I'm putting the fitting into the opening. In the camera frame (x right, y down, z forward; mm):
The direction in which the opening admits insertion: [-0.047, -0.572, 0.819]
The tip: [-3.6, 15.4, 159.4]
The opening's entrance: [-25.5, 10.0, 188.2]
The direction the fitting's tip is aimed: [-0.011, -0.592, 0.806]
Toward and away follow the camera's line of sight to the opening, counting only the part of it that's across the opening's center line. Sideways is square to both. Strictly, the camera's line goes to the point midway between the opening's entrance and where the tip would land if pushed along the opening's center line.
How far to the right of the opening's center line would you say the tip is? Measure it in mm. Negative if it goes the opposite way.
19.7
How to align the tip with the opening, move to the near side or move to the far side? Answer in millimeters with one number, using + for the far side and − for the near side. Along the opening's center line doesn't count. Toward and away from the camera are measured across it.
13.6
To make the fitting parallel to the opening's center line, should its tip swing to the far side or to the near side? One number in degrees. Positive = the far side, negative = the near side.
2
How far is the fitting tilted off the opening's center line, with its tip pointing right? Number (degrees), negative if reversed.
2
